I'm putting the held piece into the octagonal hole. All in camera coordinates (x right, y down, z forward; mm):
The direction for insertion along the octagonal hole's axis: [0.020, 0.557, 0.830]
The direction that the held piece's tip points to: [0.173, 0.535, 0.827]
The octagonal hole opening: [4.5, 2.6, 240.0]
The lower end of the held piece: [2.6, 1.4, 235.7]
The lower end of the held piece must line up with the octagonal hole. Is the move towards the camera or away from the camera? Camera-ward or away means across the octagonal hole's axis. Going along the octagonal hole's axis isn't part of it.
Away
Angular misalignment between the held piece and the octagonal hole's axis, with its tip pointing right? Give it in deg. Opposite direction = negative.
9
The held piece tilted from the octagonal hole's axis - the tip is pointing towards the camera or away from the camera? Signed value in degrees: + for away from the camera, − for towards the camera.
1
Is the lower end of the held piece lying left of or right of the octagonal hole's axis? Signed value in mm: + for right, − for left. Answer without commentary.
-1.9
